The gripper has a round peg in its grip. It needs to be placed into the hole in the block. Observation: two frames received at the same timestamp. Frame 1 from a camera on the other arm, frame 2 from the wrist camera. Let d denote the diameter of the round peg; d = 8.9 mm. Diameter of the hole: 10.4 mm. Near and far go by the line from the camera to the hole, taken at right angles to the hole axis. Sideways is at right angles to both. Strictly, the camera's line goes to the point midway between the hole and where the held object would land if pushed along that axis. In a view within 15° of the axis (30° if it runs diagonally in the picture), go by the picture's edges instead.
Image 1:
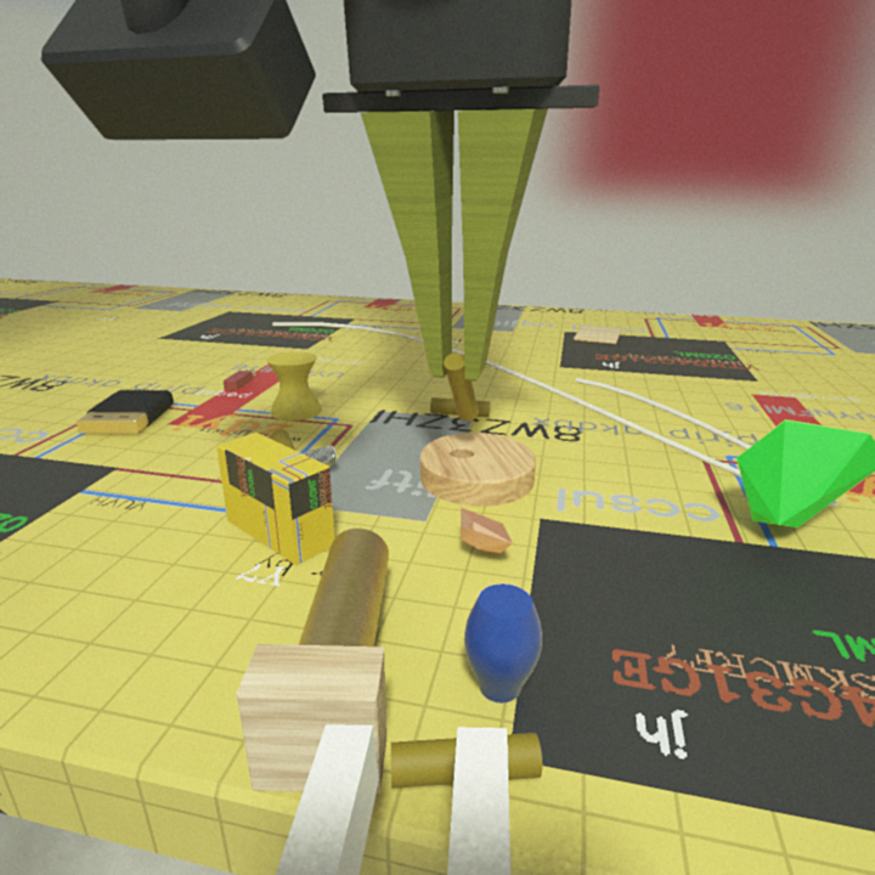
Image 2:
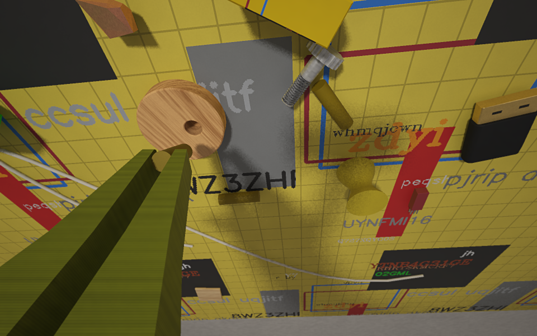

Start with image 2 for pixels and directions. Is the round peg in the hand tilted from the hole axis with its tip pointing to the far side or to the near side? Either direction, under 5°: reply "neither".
Far side
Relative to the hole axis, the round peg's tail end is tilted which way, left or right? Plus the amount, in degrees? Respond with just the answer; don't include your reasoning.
12° left
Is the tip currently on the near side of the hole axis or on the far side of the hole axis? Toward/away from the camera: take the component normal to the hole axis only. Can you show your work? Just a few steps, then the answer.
Image 2: tip at (184, 151), hole at (193, 128)
Image 1: tip at (468, 412), hole at (462, 452)
Let g be the gap along the axis, d the offset away from image 2's camera, and s the offset to the right in image 2
s ≈ 0.0 mm
In image 2 it looks 13.5 mm out along the axis: 0.61 g + 0.79 d = 13.5
In image 1 it looks 17.2 mm out along the axis: 0.91 g + 0.31 d + 0.29 s = 17.2
Solving: g = 17.7 mm, d = 3.4 mm
Final answer: Far side
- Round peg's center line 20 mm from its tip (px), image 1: (460, 382)
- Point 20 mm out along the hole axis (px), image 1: (463, 409)
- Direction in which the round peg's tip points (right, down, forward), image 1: [0.20, 0.58, 0.79]
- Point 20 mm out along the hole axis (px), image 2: (184, 150)
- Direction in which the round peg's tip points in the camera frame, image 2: [-0.04, -0.19, 0.98]
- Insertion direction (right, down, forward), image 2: [0.00, -0.69, 0.73]
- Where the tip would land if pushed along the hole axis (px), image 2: (191, 132)
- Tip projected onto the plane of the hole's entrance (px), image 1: (467, 450)
